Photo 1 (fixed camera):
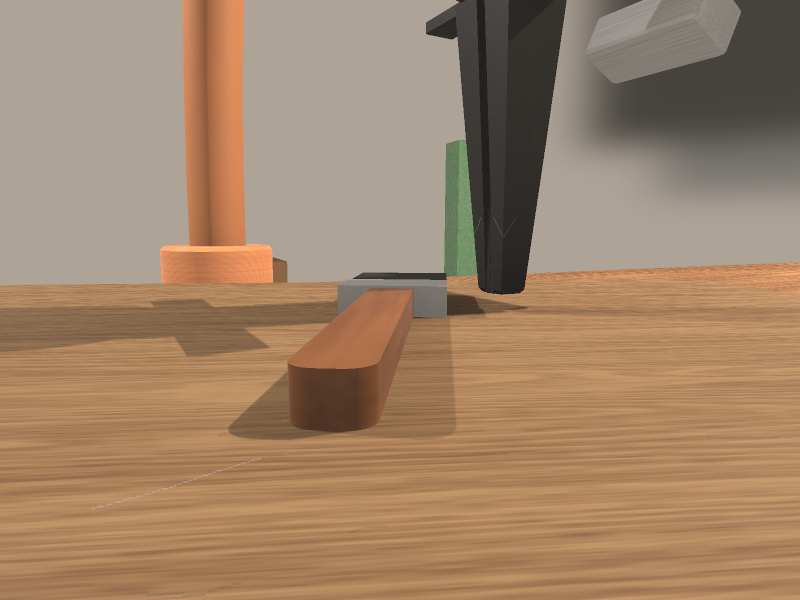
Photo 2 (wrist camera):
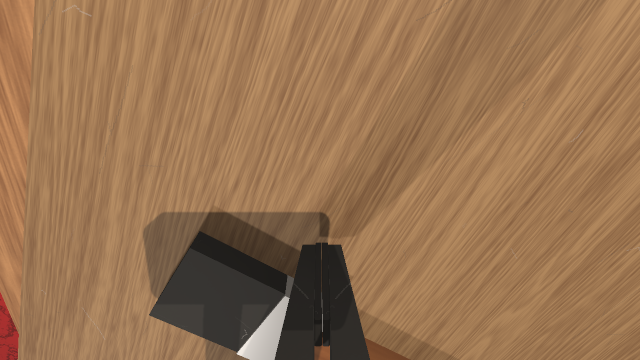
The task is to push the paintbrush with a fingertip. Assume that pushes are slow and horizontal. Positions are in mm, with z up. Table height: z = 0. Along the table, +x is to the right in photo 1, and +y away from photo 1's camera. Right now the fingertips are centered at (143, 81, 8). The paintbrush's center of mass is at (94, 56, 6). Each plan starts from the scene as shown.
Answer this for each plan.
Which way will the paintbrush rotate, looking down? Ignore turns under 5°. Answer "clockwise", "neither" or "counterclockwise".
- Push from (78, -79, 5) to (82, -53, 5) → neither
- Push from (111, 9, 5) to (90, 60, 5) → clockwise
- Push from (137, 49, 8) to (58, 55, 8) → clockwise
